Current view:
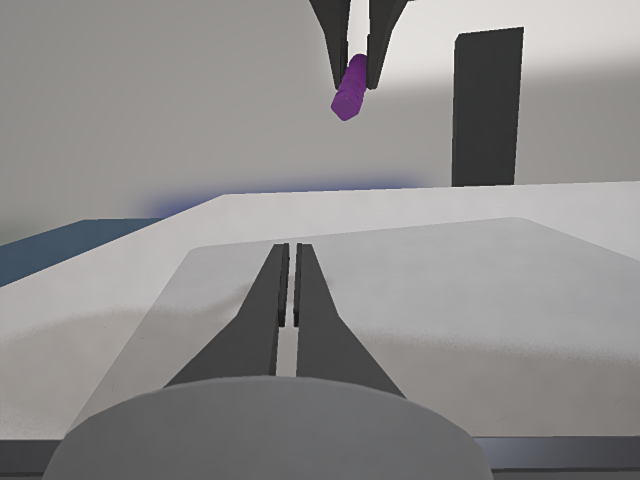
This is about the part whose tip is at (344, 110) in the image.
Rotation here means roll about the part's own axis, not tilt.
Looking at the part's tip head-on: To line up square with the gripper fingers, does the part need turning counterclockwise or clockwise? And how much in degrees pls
26° clockwise
